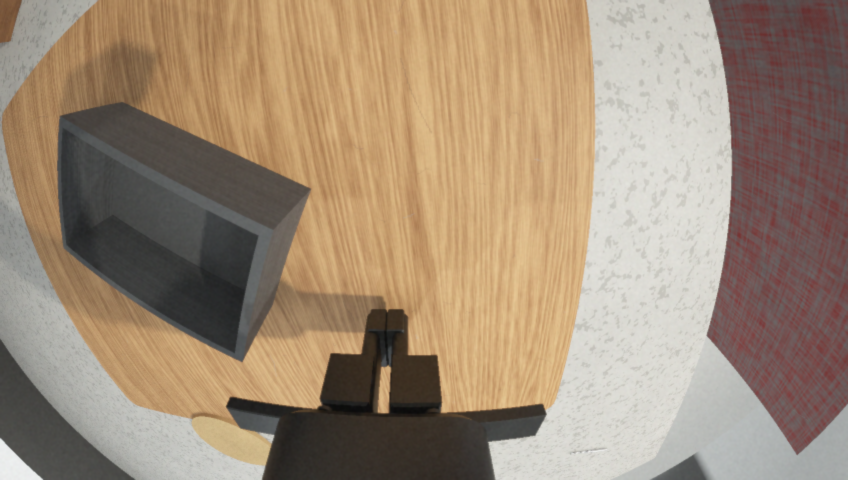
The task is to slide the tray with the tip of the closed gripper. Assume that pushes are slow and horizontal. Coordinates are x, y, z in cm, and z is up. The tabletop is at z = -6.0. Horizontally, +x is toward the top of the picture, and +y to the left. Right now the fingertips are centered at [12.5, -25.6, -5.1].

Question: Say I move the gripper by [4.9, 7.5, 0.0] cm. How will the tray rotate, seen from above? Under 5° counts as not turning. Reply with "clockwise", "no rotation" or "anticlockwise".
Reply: no rotation

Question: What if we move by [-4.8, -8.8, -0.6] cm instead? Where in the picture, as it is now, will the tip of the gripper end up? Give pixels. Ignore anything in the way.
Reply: [539, 371]

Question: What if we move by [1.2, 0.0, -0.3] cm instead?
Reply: [387, 303]

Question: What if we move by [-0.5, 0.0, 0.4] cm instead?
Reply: [388, 341]
